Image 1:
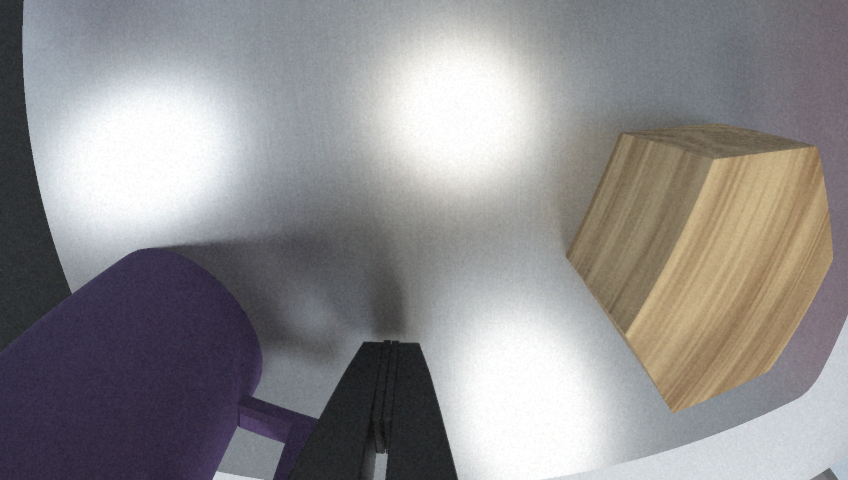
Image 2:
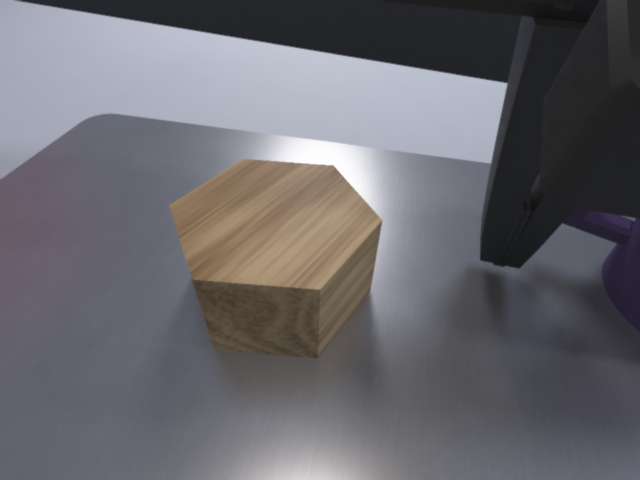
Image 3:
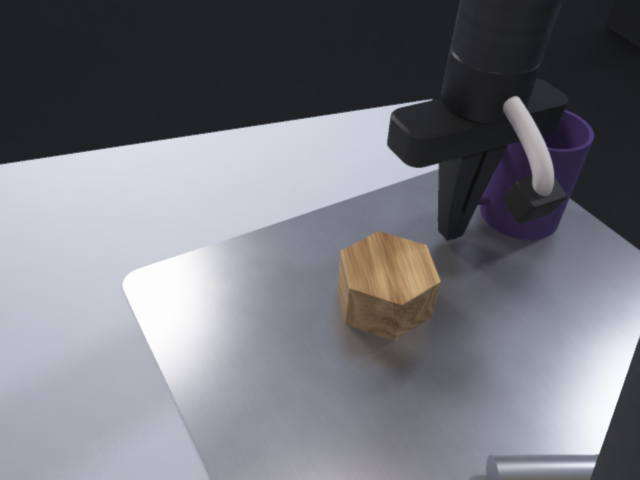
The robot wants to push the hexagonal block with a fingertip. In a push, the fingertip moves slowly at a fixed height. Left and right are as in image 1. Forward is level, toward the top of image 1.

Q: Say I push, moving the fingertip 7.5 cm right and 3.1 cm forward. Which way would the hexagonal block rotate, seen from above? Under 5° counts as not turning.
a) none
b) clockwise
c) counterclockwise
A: a
